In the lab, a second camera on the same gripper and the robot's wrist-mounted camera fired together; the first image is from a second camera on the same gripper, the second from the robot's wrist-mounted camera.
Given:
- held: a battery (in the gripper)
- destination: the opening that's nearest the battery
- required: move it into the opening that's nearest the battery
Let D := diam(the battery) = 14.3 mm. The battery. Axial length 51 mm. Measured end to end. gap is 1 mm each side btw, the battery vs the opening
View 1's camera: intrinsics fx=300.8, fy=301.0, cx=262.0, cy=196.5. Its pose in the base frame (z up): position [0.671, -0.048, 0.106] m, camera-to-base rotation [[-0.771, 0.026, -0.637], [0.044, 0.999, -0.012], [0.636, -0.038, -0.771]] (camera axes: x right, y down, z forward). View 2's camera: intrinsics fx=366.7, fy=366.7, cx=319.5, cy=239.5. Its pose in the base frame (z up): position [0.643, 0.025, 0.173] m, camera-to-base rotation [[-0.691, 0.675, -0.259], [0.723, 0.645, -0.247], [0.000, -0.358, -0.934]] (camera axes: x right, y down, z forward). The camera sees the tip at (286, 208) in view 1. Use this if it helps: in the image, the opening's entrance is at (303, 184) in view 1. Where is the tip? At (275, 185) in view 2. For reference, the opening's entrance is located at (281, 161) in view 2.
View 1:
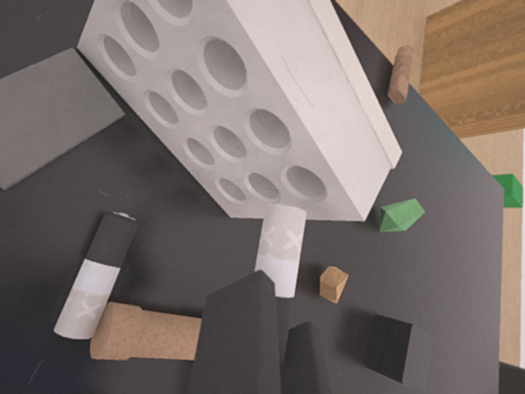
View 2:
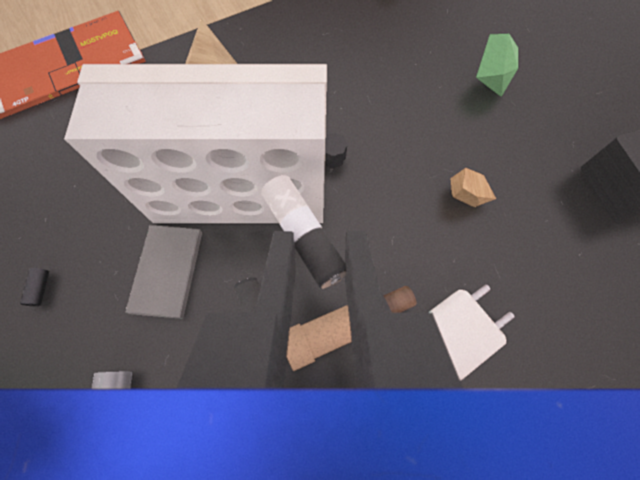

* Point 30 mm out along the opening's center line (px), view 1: (261, 247)
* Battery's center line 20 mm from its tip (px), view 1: (276, 265)
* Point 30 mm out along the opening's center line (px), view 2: (278, 220)
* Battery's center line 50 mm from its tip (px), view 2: (335, 279)
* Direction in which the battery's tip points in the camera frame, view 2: [-0.52, -0.81, 0.28]
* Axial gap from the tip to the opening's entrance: 14 mm
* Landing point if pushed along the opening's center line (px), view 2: (276, 158)
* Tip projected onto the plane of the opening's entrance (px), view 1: (304, 180)

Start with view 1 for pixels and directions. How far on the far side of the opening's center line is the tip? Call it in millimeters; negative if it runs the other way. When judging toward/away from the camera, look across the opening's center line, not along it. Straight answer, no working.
-3

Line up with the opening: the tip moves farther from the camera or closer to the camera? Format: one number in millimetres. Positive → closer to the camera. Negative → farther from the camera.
-3

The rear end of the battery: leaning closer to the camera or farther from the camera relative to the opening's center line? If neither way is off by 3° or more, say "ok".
Farther

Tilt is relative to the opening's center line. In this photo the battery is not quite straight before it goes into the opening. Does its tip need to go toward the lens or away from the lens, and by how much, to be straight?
Away from the lens, 21°

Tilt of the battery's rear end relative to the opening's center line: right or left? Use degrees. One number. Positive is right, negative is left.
24

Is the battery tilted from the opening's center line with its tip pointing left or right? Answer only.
Left
